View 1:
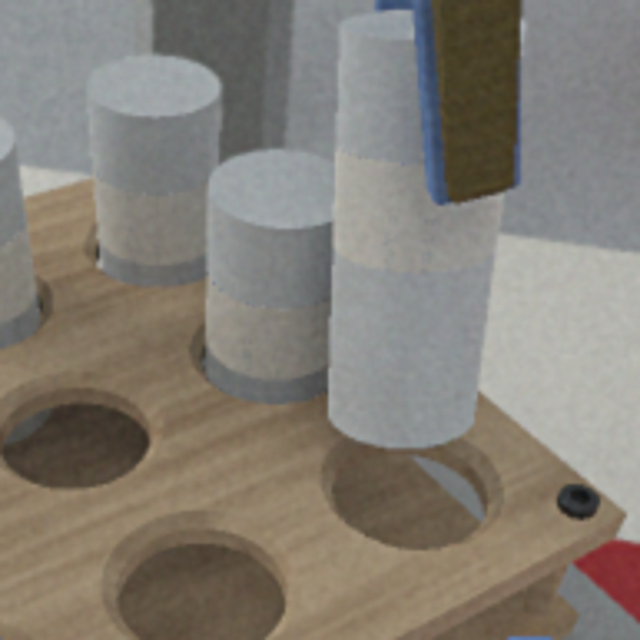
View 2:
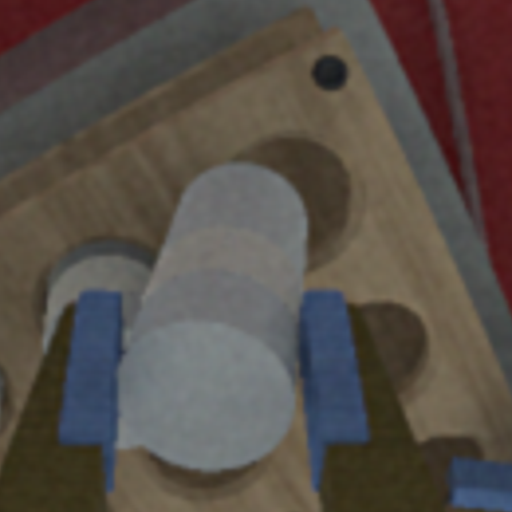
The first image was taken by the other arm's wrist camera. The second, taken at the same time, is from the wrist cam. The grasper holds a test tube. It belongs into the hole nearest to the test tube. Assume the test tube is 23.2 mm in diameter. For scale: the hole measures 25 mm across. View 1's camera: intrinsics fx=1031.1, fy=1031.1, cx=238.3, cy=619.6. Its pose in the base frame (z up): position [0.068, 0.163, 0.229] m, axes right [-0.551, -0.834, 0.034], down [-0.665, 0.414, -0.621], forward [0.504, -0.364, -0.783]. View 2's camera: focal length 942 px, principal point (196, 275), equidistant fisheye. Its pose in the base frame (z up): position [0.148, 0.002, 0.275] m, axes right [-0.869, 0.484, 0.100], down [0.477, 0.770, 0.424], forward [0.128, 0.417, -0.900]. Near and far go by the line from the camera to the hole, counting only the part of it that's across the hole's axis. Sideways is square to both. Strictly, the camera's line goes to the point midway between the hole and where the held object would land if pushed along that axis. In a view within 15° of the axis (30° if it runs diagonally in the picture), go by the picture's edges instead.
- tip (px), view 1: (400, 417)
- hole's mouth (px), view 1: (411, 482)
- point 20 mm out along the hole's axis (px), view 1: (434, 381)
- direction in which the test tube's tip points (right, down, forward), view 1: [0.02, 0.78, 0.62]
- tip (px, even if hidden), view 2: (242, 221)
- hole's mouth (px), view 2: (291, 205)
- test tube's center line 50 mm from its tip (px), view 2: (208, 376)
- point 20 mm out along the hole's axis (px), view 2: (314, 248)
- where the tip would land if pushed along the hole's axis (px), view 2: (238, 211)
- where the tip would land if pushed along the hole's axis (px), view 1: (395, 440)
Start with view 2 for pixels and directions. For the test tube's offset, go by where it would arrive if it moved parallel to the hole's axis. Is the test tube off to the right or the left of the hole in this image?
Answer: The left
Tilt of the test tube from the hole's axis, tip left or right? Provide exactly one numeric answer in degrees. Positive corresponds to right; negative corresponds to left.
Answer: 13.0
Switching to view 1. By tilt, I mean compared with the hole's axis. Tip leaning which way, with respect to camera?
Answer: Toward the camera.
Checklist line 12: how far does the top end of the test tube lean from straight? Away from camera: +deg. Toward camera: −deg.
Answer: 11.9°
